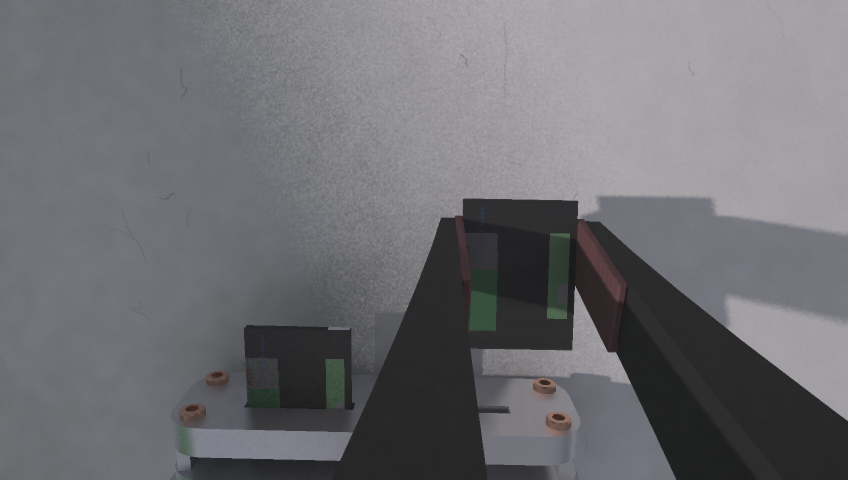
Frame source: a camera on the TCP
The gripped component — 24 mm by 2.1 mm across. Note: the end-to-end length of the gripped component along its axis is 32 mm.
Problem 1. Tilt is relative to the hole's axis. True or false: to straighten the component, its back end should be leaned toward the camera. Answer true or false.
true
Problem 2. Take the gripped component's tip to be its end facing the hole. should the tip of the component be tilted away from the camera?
yes
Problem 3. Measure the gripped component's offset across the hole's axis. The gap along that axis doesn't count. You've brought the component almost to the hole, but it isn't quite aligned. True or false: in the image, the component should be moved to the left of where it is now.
True
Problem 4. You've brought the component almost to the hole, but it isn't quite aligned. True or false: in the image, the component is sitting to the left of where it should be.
False
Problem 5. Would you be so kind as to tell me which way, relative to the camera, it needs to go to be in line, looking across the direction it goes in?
Away from the camera
